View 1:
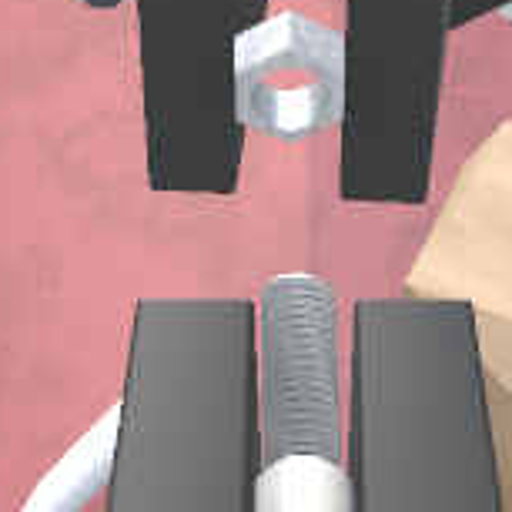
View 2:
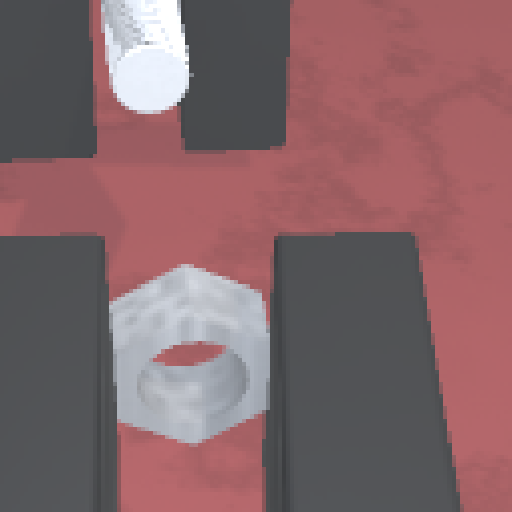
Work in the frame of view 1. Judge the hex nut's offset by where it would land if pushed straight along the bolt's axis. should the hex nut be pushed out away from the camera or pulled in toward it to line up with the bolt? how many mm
pulled in toward the camera, 2.5 mm
